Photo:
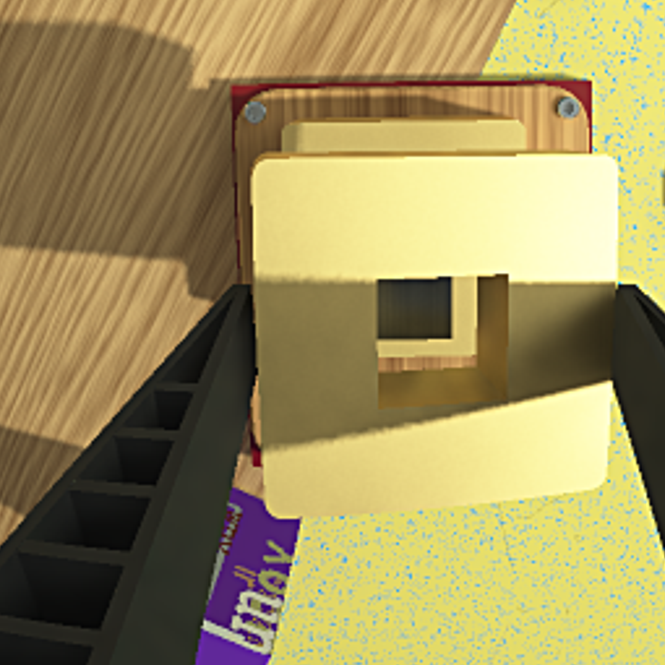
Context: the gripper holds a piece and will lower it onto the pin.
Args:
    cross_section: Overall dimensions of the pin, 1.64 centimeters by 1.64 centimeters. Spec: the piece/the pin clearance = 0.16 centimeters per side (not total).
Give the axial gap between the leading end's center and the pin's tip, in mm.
6.3 mm

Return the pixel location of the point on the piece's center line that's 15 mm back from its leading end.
(439, 336)

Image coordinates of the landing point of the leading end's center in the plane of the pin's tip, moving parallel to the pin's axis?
(419, 303)

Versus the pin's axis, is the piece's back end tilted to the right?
Yes

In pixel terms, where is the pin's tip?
(404, 295)

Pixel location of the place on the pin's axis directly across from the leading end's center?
(404, 305)

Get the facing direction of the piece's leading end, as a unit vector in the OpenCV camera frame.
[-0.20, -0.05, 0.98]

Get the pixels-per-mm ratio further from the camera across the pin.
5.5

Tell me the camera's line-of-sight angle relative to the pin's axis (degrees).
15°

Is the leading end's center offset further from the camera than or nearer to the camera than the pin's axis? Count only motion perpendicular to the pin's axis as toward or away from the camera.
Further

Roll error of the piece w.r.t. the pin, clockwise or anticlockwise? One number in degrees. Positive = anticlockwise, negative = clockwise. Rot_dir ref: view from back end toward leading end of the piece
-1

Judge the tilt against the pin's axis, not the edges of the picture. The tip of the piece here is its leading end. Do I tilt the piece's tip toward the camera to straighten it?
Yes.

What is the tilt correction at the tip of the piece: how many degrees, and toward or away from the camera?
3° toward the camera

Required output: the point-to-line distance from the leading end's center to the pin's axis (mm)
2.9 mm

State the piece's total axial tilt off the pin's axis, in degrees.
11°
